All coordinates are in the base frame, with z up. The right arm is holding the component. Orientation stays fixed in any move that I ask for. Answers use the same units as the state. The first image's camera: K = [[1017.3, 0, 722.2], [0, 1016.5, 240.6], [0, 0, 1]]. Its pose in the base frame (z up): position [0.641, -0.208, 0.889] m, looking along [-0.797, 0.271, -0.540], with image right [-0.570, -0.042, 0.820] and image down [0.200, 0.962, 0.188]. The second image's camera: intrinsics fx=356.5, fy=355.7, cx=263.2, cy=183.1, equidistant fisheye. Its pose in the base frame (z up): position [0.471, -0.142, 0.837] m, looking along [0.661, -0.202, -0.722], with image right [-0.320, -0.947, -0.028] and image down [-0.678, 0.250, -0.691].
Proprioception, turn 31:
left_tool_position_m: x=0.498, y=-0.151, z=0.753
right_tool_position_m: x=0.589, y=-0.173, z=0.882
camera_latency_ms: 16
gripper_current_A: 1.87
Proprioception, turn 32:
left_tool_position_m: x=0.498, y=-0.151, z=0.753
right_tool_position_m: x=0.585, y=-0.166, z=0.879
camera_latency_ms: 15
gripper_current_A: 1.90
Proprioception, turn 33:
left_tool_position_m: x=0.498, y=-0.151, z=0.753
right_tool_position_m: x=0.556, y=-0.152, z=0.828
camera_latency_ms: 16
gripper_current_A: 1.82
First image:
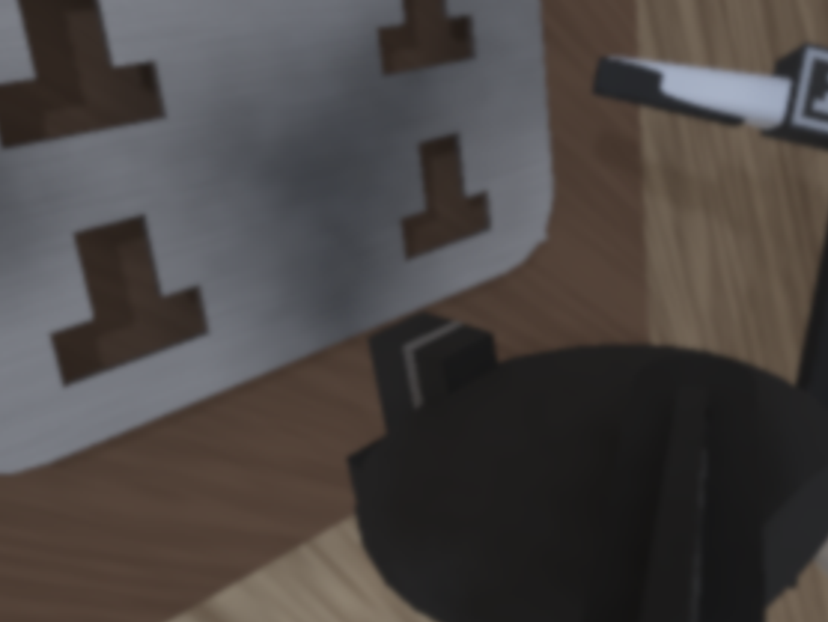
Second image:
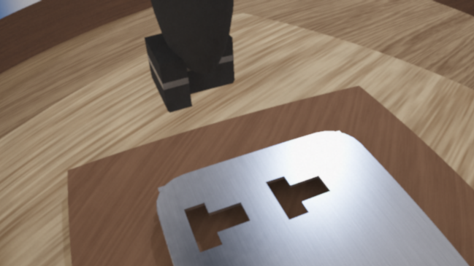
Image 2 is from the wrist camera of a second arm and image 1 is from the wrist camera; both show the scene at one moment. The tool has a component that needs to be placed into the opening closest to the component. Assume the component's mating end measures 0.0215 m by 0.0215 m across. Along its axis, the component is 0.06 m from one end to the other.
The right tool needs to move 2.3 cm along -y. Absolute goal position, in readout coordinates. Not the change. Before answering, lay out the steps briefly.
Now at x=0.556, y=-0.152, z=0.828
Move by x=0.000, y=-0.023, z=0.000
x: 0.556 + 0.000 = 0.556
y: -0.152 - 0.023 = -0.175
z: 0.828 + 0.000 = 0.828
Answer: x=0.556, y=-0.175, z=0.828
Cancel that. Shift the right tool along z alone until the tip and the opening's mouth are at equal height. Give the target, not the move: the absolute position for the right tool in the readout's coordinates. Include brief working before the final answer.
Now at x=0.556, y=-0.152, z=0.828
Move by x=0.000, y=0.000, z=-0.067
x: 0.556 + 0.000 = 0.556
y: -0.152 + 0.000 = -0.152
z: 0.828 - 0.067 = 0.761
Answer: x=0.556, y=-0.152, z=0.761
